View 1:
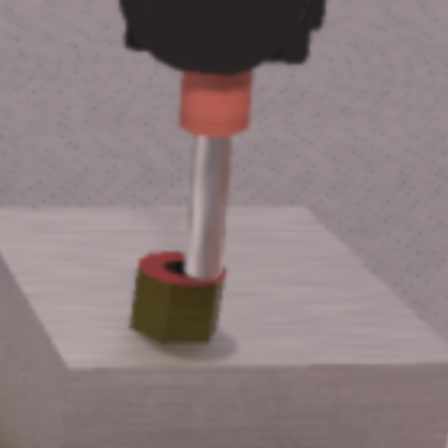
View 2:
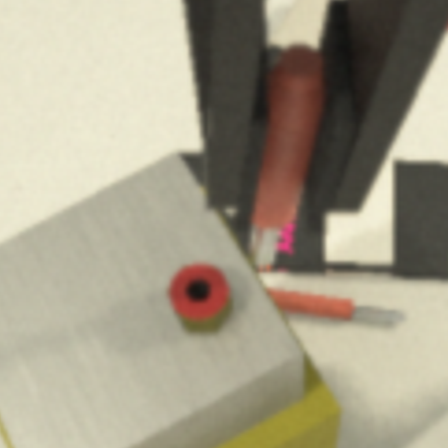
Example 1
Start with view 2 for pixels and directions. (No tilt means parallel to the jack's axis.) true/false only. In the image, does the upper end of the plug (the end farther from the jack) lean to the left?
false
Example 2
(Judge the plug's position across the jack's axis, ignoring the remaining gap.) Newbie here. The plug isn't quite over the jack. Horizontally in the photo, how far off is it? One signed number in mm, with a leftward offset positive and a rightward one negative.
-11 mm
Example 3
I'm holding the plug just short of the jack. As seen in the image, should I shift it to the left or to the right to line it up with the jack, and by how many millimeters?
To the left, 11 mm
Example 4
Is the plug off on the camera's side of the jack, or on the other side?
the other side
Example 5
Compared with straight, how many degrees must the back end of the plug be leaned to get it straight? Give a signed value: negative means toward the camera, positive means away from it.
+4°
